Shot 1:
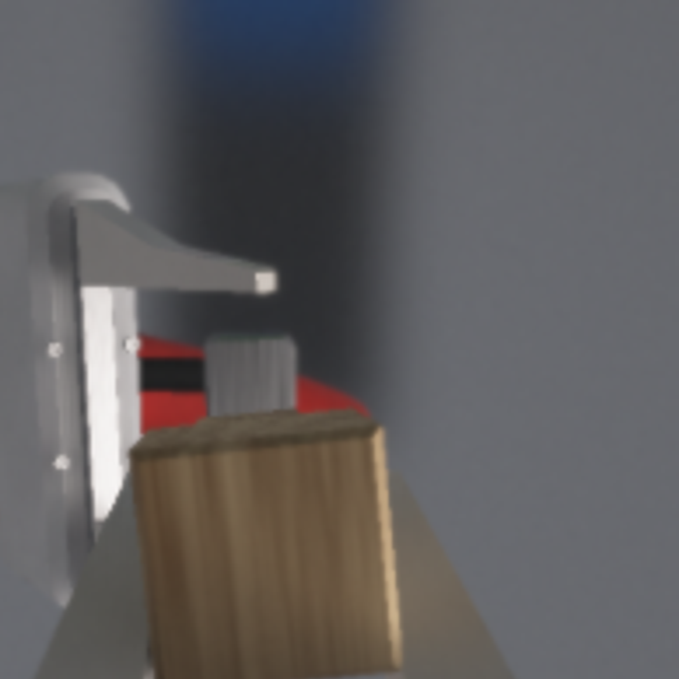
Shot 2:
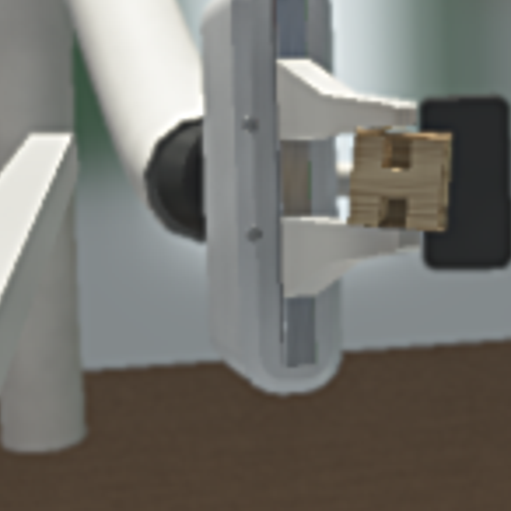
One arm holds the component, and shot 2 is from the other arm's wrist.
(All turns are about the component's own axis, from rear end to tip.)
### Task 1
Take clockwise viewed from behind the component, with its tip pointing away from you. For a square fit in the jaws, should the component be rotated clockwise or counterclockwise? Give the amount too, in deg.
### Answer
Clockwise, 6°

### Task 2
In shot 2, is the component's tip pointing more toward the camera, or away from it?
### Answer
Toward
